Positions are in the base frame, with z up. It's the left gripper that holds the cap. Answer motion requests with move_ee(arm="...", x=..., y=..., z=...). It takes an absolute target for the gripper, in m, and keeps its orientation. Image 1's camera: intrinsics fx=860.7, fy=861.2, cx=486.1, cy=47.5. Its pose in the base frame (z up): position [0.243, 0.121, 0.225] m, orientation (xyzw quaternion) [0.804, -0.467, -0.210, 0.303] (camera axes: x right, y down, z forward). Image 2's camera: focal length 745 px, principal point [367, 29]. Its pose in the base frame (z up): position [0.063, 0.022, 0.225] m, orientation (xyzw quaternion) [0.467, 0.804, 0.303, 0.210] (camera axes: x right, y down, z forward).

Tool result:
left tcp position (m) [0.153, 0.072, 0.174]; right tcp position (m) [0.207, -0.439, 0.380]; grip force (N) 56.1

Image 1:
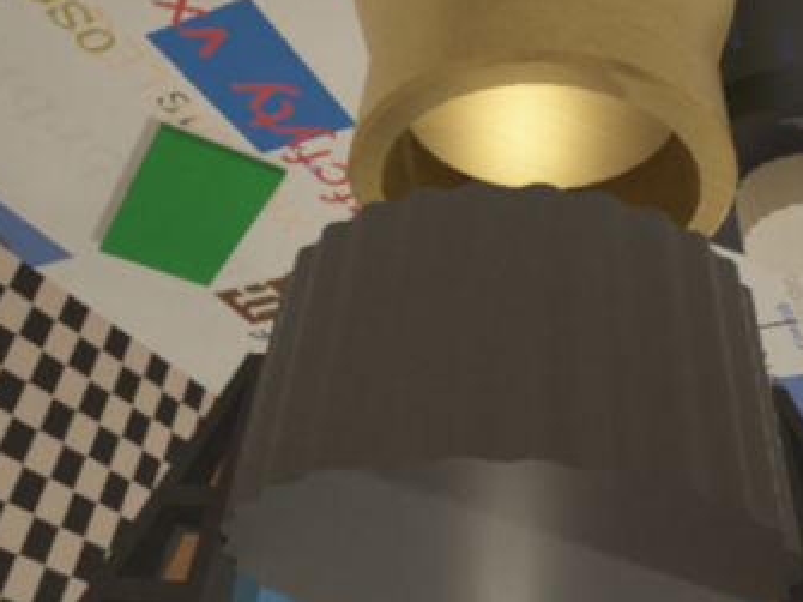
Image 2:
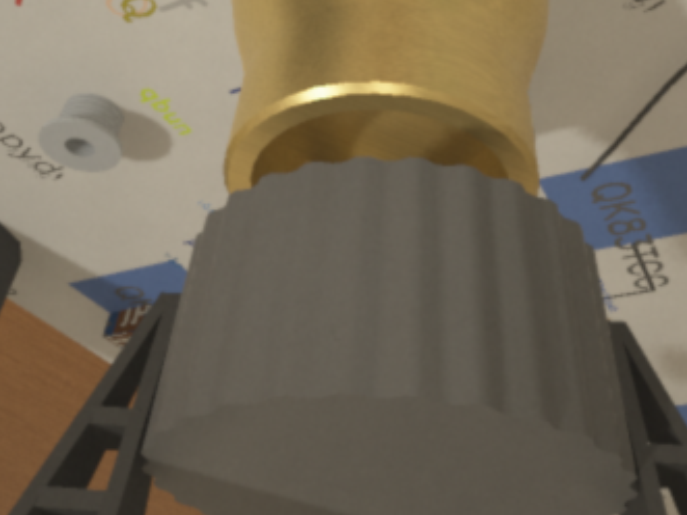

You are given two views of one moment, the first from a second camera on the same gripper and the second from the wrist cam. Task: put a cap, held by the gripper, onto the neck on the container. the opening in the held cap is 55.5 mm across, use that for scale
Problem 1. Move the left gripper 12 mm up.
move_ee(arm="left", x=0.153, y=0.072, z=0.186)
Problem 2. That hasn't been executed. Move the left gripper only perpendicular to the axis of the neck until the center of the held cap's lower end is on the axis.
move_ee(arm="left", x=0.158, y=0.072, z=0.174)
